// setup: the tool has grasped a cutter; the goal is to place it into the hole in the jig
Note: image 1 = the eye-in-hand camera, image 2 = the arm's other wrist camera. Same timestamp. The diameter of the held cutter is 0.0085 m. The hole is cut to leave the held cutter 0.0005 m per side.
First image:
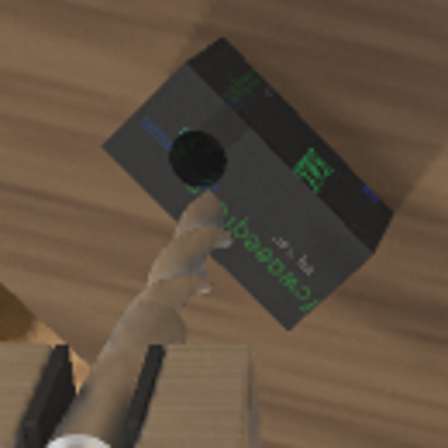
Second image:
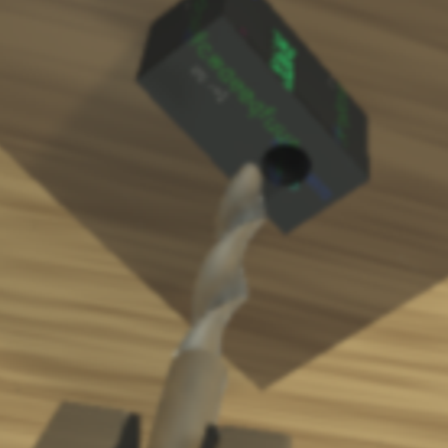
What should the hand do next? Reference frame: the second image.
Swing the cutter's tail end 6° to the right, pivoting on its leading end. Shift the cutter 6.0 mm to the right and 5.3 mm away from the viewer. Then slide it straight in.
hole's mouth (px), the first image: x=197, y=159
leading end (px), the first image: x=212, y=217
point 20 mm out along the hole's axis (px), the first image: x=163, y=192
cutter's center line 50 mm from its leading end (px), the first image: x=152, y=334
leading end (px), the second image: x=251, y=184
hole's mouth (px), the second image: x=286, y=165
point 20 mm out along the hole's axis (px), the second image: x=282, y=227
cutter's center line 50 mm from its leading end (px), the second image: x=198, y=372
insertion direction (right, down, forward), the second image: [-0.09, -0.66, 0.74]
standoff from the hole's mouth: 15.2 mm
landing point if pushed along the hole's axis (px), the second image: x=255, y=138
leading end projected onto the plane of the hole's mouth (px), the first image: x=236, y=191
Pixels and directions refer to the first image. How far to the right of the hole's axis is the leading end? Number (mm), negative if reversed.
6.0
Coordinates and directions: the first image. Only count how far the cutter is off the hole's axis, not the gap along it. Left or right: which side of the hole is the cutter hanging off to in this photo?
right
